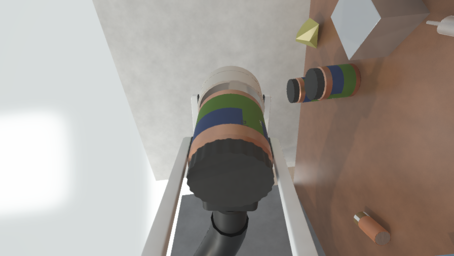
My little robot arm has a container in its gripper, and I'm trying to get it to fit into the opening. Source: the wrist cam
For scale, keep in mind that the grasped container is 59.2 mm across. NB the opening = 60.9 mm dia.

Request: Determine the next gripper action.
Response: It's lined up and straight, so slide it straight in.
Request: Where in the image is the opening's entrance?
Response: (230, 111)
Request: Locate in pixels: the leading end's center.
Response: (230, 117)
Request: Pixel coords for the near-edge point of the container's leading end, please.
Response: (230, 90)
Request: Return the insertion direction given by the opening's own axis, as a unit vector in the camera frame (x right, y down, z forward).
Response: [0.02, -0.62, 0.78]
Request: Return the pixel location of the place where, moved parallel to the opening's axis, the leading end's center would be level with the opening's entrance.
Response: (230, 111)
